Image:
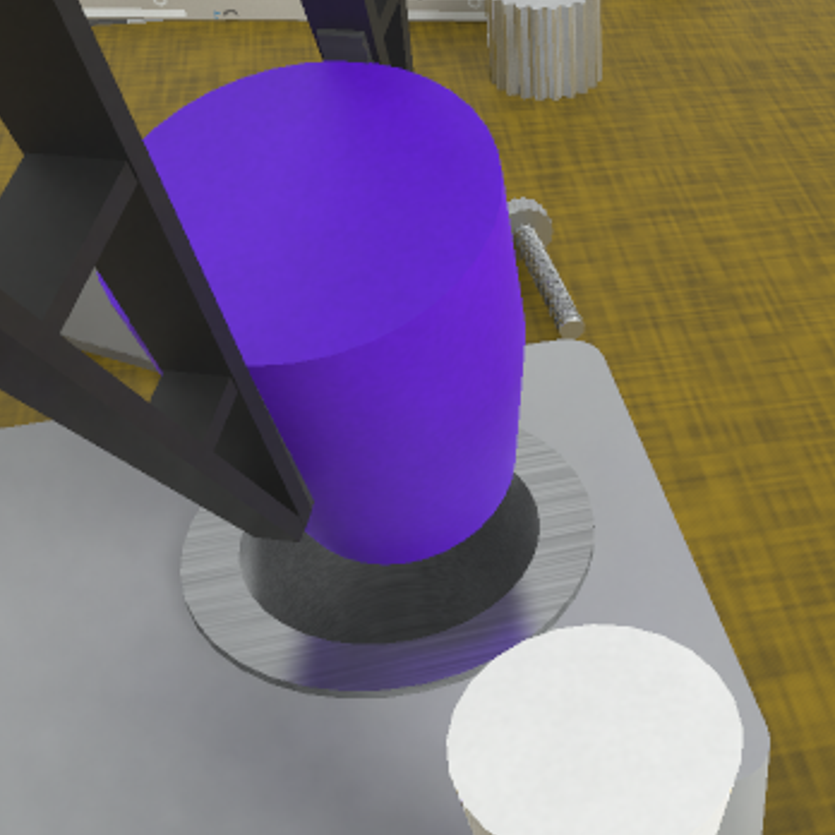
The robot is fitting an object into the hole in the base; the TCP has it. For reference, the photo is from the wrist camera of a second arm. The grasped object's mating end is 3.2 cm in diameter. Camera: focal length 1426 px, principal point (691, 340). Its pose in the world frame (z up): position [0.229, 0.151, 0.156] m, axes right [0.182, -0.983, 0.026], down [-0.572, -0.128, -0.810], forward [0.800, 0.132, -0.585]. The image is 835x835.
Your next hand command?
Swing the object's top 8.2° to the right and 16.0° away from the viewer, pivoting on its leading end. Shift the object 2.1 mm to the left. Then slide it straight in.
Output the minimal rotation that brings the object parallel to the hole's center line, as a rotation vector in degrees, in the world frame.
[1, 18, 0]
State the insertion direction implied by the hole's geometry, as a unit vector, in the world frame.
[0.00, 0.00, -1.00]
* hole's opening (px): (391, 532)
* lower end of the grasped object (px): (402, 463)
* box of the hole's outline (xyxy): [239, 438, 539, 643]
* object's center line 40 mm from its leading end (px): (303, 211)
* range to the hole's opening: 16.2 cm
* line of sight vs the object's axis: 34.6°
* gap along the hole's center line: 10.1 mm
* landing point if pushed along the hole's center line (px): (411, 532)
